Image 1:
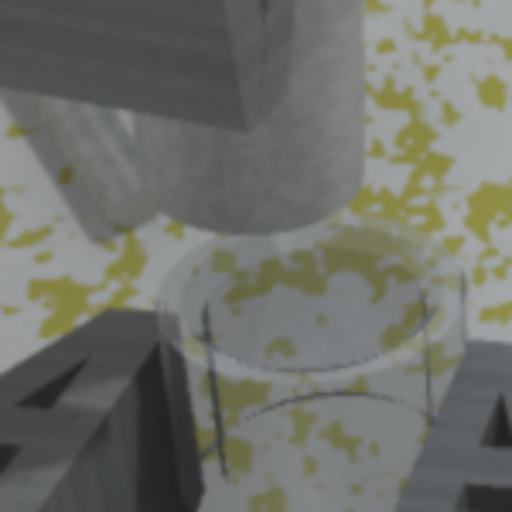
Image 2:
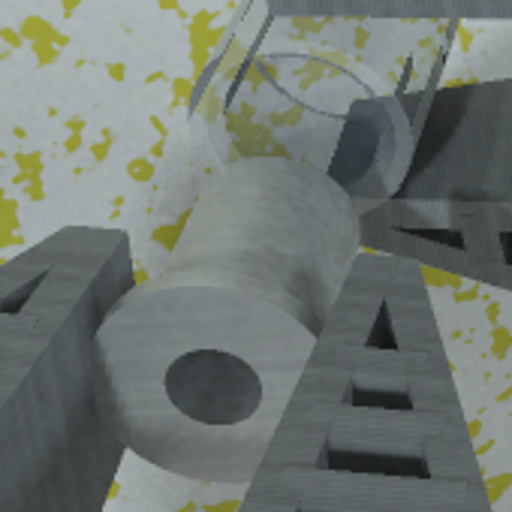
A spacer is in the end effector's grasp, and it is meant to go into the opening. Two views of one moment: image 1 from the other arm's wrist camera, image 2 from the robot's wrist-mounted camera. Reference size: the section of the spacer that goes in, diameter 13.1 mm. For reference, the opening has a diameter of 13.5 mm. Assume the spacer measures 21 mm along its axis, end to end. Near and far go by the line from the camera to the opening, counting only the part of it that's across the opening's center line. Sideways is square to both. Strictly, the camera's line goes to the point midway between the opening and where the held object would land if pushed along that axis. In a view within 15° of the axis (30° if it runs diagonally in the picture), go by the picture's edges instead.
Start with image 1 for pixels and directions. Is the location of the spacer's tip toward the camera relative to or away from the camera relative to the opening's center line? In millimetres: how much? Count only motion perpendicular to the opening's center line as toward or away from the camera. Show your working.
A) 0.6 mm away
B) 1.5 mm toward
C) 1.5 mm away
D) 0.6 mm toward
Image 1: tip at (252, 169), opening at (313, 292)
Image 2: tip at (278, 225), opening at (300, 132)
Let g be the gap along the axis, d the offset away from image 1's camera, and s the offset to the right in image 1
s ≈ -2.9 mm
In image 1 it looks 7.8 mm out along the axis: 0.82 g + 0.57 d + 0.01 s = 7.8
In image 2 it looks 1.3 mm across the axis (right is positive): -0.64 d - 0.77 s = 1.3
Solving: g = 8.5 mm, d = 1.5 mm
Answer: C
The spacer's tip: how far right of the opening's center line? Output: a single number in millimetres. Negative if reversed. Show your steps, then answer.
Tip at (252, 169), opening at (313, 292)
Gap along the axis ≈ 8.6 mm
Pushed straight in, it lands at (264, 284)
Its miss has a component of 48.0 px left
Scale that way ≈ 16.79 px/mm
Offset = 48.0 / 16.79 = 2.9 mm
Answer: -2.9
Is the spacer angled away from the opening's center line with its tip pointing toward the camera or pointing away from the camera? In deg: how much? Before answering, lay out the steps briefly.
Tip at (252, 169)
10 mm back along its center line: (246, 29)
If it were straight, that would be at (237, 23)
The difference has a component of 6.8 px toward the camera
At about 8.17 px/mm, that's 6.8 / 8.17 = 0.8 mm
Its back end leans asin(0.8 / 10) = 5° that way, so its tip points away from the camera
Answer: Away, 5 degrees
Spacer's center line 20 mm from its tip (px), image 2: (217, 377)
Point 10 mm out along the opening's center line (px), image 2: (269, 204)
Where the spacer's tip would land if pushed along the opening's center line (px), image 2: (304, 163)
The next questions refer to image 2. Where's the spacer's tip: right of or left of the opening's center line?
Right
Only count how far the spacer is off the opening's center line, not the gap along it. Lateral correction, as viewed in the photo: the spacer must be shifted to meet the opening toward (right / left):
Left
